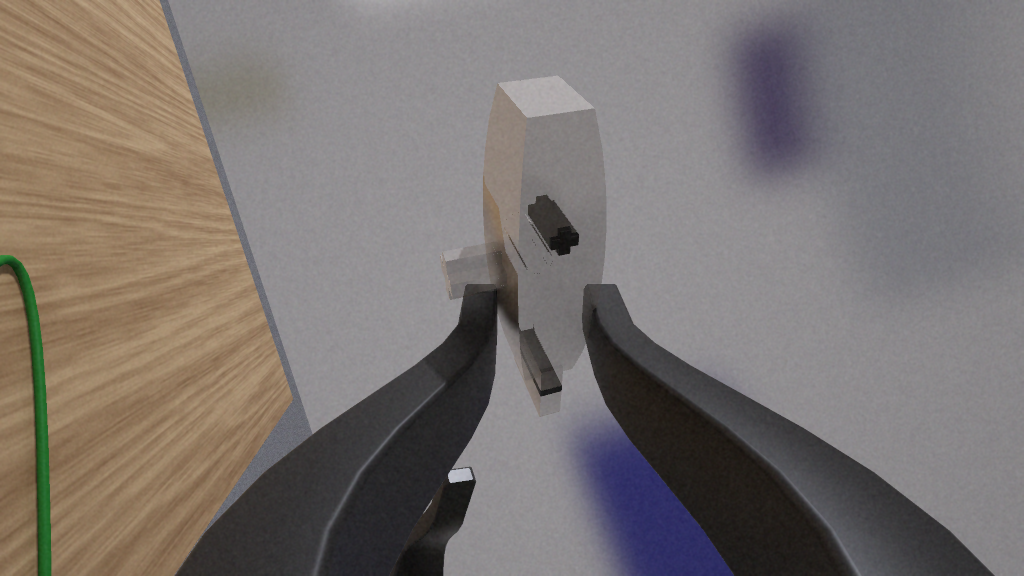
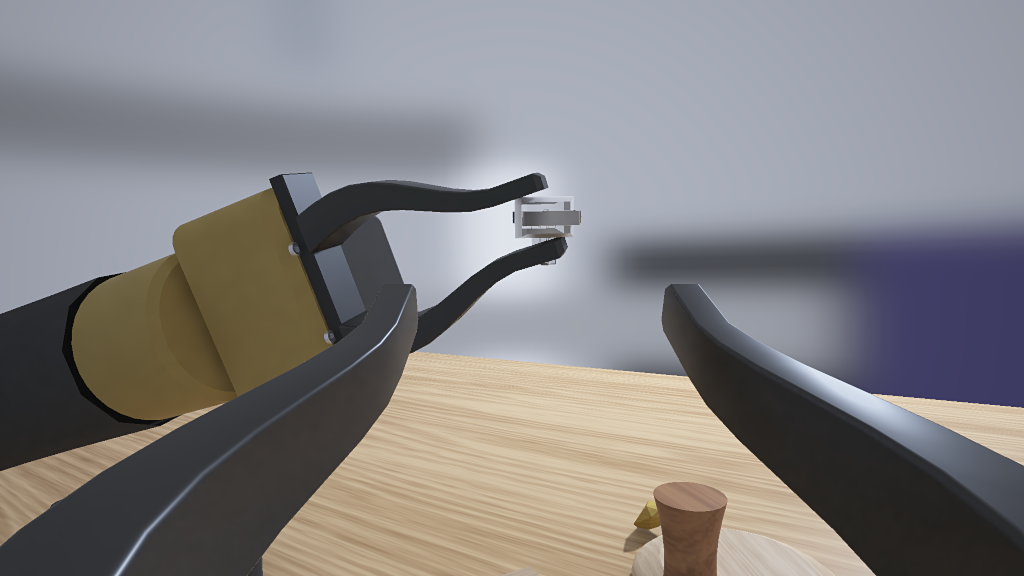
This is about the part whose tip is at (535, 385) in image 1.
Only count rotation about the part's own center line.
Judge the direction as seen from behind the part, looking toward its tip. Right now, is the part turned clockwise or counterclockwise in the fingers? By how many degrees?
counterclockwise, 18°

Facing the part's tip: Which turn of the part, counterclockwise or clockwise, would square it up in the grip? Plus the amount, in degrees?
counterclockwise, 18°

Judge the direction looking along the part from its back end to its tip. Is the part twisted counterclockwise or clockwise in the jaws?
counterclockwise

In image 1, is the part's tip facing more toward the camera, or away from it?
away

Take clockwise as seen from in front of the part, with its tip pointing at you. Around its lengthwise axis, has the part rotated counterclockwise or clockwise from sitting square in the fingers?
clockwise
